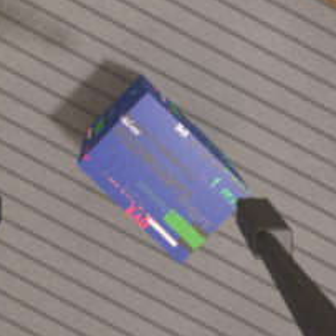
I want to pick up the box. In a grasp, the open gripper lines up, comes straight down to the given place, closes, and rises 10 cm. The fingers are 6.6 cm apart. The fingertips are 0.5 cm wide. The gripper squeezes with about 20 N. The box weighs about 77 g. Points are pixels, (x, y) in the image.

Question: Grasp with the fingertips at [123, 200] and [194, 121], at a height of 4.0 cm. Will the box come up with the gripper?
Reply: Yes.
